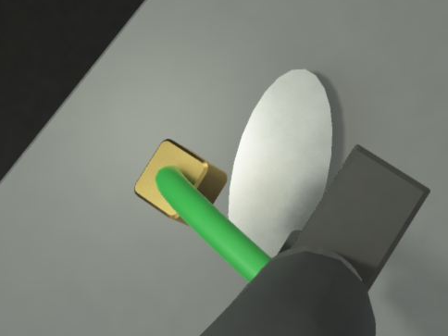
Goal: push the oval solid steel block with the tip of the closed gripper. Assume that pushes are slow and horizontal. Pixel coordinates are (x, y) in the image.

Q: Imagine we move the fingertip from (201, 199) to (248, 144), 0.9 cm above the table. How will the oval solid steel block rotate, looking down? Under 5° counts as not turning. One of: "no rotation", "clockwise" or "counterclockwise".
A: clockwise
